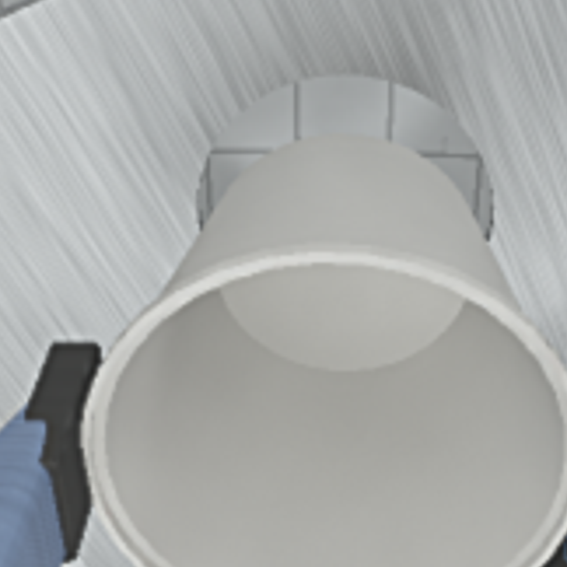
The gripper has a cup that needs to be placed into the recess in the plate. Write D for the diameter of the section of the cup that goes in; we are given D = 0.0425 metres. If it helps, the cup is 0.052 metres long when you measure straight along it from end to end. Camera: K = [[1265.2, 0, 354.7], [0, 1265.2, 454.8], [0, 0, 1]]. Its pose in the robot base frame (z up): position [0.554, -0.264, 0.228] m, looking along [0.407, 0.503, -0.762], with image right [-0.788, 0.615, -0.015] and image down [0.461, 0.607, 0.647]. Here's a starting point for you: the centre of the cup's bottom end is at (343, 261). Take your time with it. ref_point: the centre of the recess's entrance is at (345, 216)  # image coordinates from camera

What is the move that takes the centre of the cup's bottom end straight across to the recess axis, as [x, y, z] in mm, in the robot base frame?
[-1.9, -2.2, 0.0]
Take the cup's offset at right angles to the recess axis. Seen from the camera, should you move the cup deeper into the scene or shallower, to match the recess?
Shallower
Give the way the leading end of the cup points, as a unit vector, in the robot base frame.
[0.01, 0.02, -1.00]
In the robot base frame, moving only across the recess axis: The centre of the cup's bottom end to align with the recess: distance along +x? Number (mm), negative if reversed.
-1.9
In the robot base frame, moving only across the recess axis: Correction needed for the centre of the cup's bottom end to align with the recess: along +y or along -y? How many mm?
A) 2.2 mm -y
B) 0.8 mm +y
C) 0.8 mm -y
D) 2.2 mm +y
A
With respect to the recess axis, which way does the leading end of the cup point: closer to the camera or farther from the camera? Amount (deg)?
1° farther
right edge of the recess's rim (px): (493, 223)
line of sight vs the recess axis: 30°
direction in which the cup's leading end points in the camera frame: [0.02, -0.63, 0.78]
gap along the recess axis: 8.6 mm
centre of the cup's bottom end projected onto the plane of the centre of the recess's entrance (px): (345, 232)
